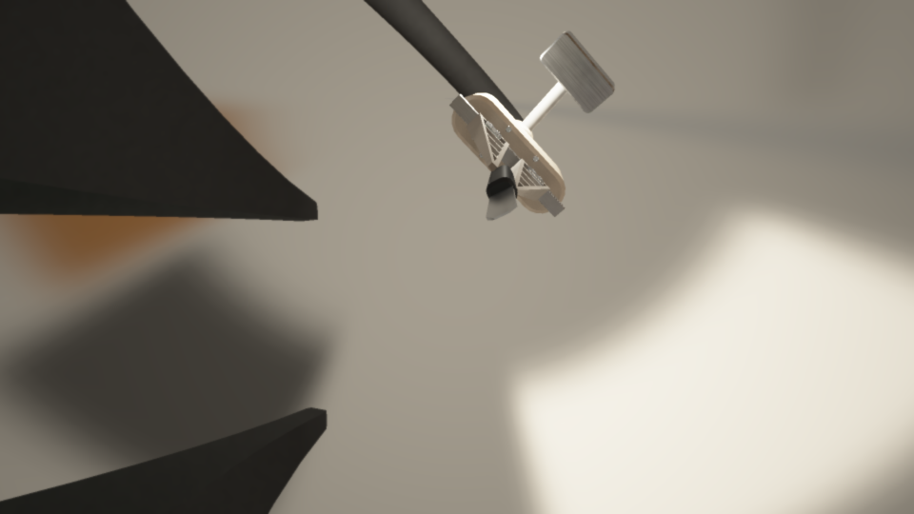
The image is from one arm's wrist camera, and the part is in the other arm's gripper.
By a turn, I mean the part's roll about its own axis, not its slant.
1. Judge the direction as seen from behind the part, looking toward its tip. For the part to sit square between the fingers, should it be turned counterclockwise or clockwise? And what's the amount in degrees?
clockwise, 18°
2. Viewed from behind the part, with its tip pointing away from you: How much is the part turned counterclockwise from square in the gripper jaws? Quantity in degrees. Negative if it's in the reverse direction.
18
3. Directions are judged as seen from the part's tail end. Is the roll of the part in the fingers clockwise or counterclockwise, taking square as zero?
counterclockwise
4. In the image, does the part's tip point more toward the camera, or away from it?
toward
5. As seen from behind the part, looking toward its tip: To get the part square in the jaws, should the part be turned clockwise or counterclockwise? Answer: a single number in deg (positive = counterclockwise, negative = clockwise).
-18
